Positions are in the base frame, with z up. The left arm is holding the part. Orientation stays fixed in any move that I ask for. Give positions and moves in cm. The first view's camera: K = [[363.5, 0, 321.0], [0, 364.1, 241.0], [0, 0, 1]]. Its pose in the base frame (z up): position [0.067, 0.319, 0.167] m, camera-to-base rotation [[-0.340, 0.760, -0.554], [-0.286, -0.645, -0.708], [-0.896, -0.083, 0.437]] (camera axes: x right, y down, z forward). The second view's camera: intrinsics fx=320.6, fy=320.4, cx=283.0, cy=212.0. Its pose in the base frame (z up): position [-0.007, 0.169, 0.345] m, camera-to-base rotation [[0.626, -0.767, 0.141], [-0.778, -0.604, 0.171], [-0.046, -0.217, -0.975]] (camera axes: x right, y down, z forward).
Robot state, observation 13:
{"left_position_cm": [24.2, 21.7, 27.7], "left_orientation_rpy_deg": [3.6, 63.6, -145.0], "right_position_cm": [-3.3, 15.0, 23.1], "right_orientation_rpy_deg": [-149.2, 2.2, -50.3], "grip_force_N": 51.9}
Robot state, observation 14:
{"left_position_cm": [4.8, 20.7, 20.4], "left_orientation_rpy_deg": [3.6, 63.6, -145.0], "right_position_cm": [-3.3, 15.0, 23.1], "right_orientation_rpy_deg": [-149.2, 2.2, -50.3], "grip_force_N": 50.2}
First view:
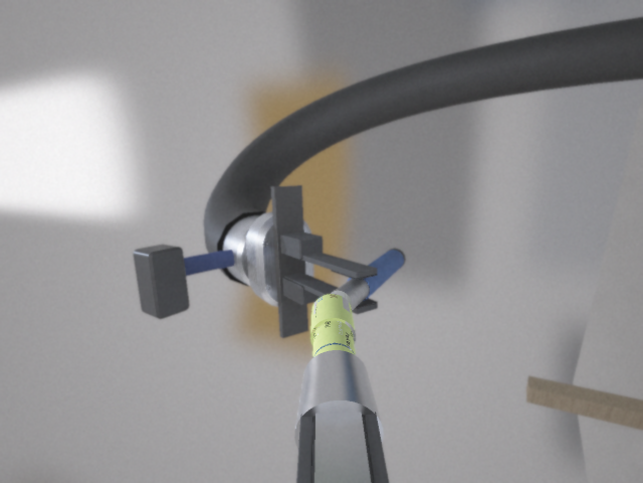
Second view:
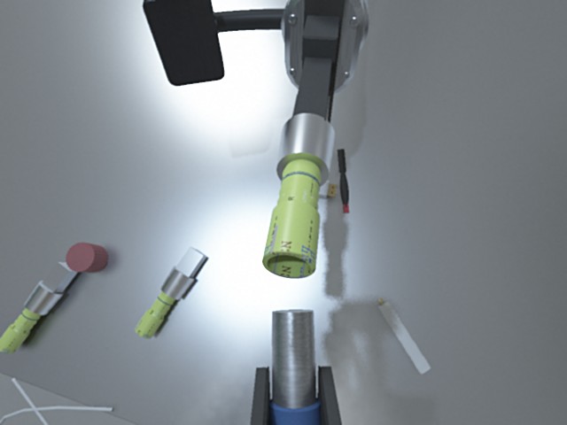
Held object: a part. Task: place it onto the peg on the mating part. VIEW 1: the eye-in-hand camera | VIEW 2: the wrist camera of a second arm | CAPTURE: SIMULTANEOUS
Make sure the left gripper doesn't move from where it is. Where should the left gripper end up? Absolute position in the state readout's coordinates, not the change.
[4.8, 20.7, 20.4]
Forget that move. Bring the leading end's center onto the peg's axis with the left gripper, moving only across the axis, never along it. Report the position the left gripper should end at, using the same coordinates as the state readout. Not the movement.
[4.9, 20.6, 20.6]
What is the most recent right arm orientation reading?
[-149.2, 2.2, -50.3]
